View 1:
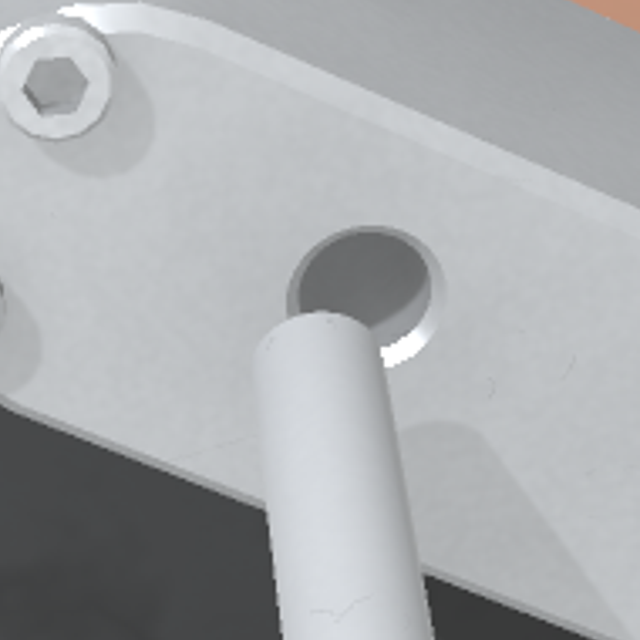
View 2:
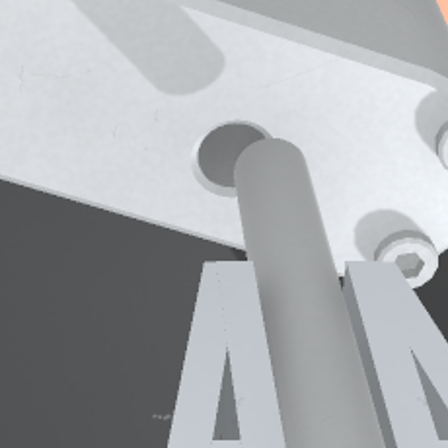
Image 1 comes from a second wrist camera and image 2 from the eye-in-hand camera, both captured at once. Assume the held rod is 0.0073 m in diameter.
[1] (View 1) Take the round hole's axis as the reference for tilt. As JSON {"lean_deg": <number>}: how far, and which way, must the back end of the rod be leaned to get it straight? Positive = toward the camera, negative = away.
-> {"lean_deg": 8}
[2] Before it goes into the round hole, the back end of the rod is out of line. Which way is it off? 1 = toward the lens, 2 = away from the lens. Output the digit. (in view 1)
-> 2
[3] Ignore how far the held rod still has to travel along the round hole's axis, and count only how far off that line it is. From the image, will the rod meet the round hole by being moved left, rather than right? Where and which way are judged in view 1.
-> No
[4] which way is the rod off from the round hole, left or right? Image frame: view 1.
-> left
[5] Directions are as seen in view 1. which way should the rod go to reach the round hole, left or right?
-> right
